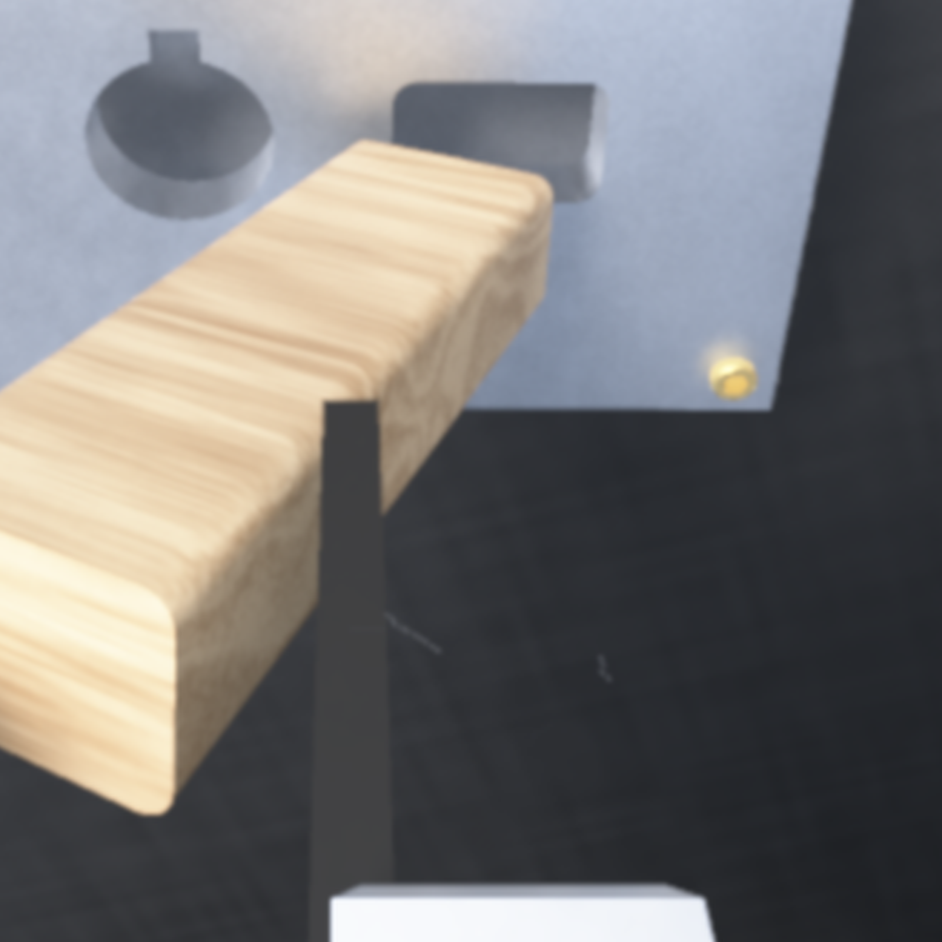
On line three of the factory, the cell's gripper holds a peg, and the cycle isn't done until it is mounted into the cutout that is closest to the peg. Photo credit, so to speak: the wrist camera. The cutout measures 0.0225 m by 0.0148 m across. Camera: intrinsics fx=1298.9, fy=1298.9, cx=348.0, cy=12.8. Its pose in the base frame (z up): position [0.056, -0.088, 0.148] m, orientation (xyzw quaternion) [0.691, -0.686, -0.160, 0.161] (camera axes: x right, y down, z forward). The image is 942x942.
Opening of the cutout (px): (498, 143)
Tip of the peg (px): (444, 223)
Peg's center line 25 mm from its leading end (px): (336, 327)
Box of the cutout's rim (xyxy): [389, 81, 612, 203]
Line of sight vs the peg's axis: 30°
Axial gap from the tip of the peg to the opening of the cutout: 8.8 mm
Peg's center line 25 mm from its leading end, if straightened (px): (464, 400)
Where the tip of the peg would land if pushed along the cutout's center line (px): (439, 174)
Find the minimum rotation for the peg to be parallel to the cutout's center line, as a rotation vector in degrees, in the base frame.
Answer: [26, -12, 0]
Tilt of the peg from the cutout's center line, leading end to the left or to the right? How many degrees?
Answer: Right, 23°
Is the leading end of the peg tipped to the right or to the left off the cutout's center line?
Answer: Right
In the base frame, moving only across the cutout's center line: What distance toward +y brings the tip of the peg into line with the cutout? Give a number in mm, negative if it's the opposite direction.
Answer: -6.1
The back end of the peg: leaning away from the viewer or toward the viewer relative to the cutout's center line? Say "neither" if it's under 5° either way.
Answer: Toward
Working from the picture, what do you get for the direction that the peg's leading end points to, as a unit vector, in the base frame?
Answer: [-0.20, -0.43, -0.88]
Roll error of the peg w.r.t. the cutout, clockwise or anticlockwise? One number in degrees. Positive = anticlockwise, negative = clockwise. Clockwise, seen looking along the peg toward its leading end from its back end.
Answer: 0
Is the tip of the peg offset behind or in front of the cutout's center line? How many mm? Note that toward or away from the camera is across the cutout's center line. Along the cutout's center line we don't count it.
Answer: Behind, 2.7 mm
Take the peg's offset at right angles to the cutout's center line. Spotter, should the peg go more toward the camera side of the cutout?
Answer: Yes
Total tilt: 28°
